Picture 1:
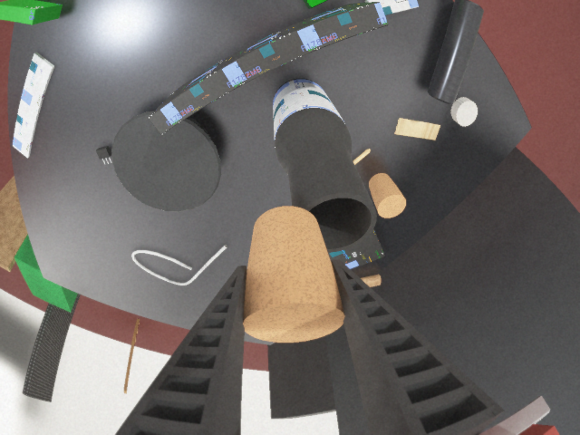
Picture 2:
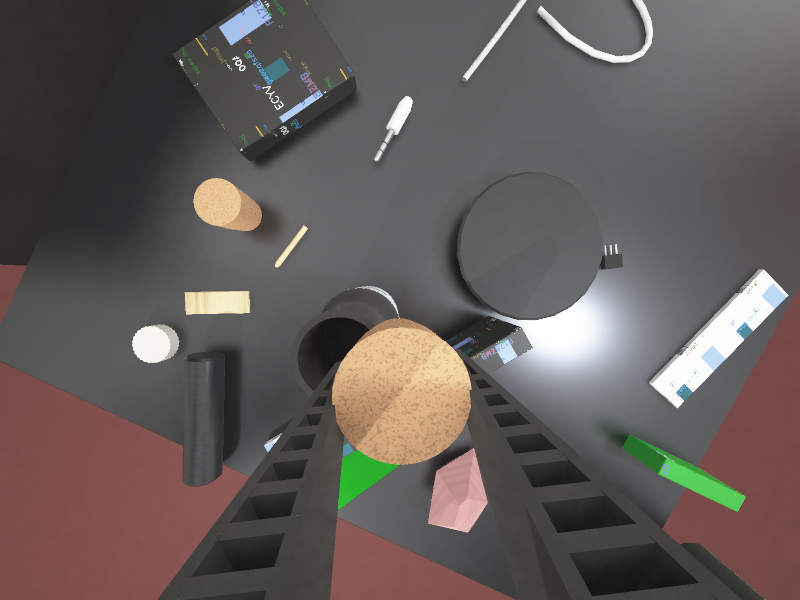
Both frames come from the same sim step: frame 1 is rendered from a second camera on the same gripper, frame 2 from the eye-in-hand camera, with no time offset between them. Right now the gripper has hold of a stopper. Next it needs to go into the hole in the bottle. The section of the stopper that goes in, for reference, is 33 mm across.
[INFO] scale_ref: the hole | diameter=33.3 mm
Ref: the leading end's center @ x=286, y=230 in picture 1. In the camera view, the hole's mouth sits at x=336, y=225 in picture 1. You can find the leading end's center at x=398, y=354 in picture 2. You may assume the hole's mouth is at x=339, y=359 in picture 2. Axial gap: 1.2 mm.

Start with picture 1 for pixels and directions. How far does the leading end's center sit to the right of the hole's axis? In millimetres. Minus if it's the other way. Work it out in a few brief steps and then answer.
Leading end at x=286, y=230, hole at x=336, y=225
Gap along the axis ≈ 1.2 mm
Pushed straight in, it lands at x=285, y=228
Its miss has a component of 50.4 px left
Scale that way ≈ 2.21 px/mm
Offset = 50.4 / 2.21 = 22.8 mm
So: -22.8
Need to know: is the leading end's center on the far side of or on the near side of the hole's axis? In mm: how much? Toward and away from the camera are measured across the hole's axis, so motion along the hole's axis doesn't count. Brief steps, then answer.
Picture 1: leading end at x=286, y=230, hole at x=336, y=225
Picture 2: leading end at x=398, y=354, hole at x=339, y=359
Let g be the gap along the axis, d the offset away from picture 1's camera, and s the offset to the right in picture 1
s ≈ -22.8 mm
In picture 1 it looks -3.9 mm out along the axis: 0.74 g + 0.67 d + 0.09 s = -3.9
In picture 2 it looks -13.4 mm out along the axis: 0.29 g - 0.63 d + 0.72 s = -13.4
Solving: g = 1.3 mm, d = -4.2 mm
So: 4.2 mm to the near side
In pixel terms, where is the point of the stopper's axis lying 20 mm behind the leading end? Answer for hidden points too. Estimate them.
x=289, y=267
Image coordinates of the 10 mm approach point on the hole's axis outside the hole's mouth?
x=341, y=242
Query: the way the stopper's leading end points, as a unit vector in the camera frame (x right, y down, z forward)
[-0.07, -0.69, 0.72]
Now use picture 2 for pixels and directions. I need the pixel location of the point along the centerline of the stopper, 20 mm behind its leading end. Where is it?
x=399, y=368
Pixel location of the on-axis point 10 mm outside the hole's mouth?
x=335, y=365
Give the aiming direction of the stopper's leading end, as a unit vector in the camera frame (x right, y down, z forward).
[-0.03, -0.06, 1.00]
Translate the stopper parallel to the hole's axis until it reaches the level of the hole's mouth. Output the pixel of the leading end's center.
x=398, y=354
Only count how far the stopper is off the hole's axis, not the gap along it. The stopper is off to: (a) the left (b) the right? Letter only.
b
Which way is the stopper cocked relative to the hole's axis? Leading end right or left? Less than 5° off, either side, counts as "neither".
neither
